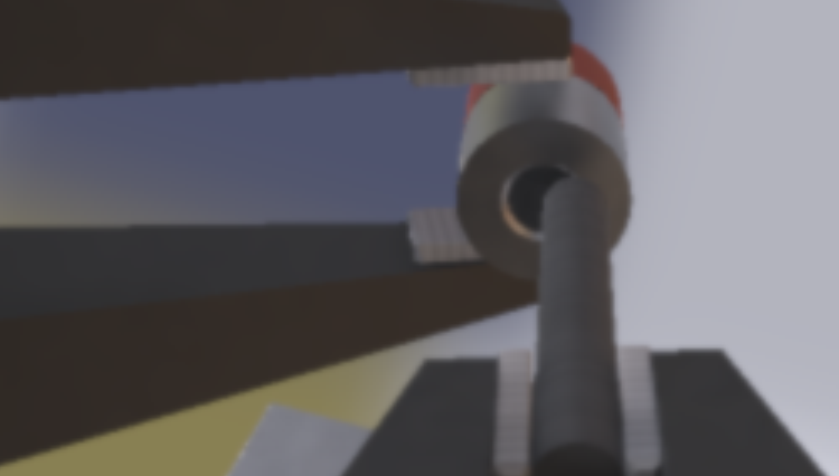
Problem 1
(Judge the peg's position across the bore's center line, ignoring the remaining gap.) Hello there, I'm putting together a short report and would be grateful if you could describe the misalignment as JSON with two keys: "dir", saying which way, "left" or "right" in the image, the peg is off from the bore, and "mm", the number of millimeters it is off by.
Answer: {"dir": "right", "mm": 2.6}

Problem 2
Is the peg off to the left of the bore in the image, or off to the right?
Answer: It's off to the right.

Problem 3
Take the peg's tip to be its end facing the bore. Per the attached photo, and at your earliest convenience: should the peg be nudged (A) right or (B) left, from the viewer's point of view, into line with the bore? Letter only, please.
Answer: B

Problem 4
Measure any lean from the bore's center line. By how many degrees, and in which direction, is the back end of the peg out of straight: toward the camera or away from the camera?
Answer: 4°, toward the camera

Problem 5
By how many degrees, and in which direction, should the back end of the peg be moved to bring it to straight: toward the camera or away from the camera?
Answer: 4°, away from the camera

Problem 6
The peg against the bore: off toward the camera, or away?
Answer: toward the camera

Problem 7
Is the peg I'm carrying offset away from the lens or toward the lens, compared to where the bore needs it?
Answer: It's offset toward the lens.

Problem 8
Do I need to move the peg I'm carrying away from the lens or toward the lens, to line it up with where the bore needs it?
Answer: I need to move it away from the lens.
